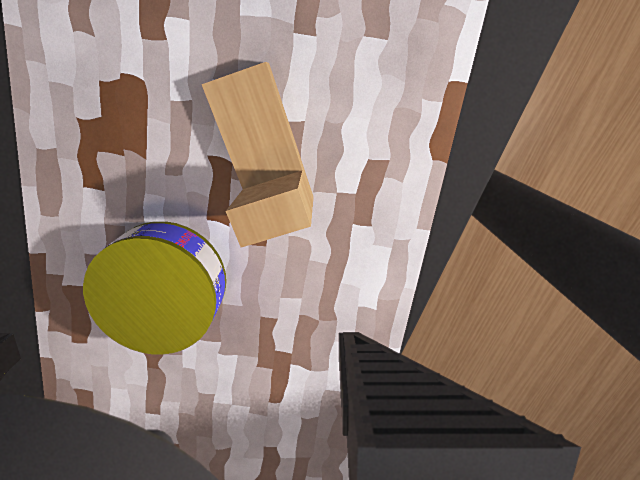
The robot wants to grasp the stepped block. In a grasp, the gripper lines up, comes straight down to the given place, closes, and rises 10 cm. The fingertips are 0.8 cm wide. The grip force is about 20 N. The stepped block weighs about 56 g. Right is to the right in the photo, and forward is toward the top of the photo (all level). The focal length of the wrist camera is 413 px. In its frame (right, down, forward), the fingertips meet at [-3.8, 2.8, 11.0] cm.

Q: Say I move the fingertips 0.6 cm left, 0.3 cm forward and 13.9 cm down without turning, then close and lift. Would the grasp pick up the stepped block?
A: Yes
